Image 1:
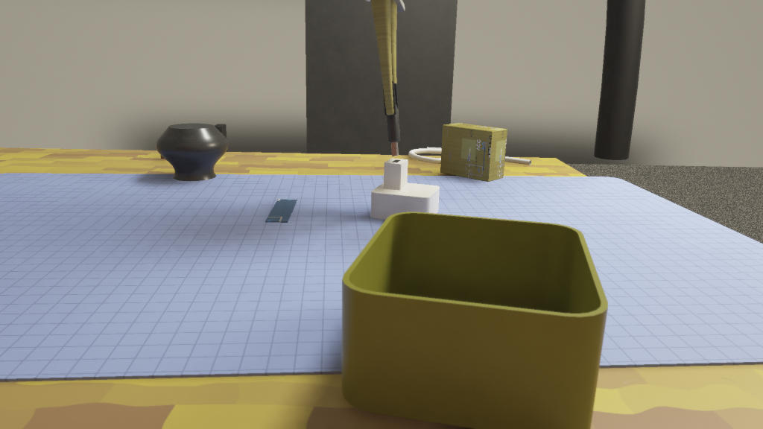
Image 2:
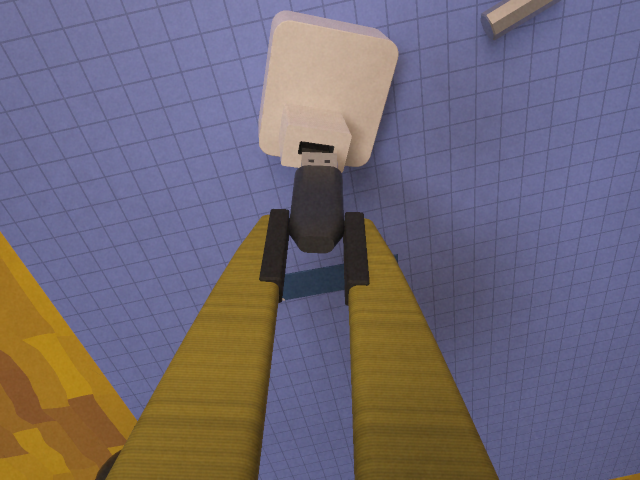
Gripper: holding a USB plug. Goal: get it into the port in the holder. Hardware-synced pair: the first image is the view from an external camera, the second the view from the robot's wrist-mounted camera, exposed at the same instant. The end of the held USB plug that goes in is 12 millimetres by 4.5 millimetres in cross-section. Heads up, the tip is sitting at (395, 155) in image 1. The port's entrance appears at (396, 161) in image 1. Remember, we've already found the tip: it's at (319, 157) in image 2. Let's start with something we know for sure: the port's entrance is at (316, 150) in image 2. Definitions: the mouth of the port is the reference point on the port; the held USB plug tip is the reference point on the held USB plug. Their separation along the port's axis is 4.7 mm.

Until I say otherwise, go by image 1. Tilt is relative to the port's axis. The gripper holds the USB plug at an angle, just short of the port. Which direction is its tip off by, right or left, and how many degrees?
Right, 6 degrees

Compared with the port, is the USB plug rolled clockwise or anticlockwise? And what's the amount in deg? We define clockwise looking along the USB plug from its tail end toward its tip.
10 degrees anticlockwise

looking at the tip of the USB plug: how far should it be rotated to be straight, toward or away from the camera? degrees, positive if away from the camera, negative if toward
+8°

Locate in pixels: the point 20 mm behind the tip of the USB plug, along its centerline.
(393, 132)

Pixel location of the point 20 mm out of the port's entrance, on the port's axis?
(396, 138)

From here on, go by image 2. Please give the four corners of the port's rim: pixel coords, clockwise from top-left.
(299, 140), (334, 146), (331, 158), (297, 154)

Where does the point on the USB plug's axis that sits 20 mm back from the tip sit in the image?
(318, 191)

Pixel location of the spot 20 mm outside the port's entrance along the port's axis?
(323, 175)

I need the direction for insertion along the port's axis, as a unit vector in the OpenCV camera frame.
[-0.11, -0.55, 0.82]

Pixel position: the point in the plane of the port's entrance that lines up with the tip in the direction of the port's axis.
(317, 152)

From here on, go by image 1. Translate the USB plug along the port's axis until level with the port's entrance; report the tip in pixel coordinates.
(395, 161)

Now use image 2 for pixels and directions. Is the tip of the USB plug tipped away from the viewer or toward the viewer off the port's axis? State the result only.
toward

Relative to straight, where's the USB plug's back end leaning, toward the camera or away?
It's leaning away from the camera.
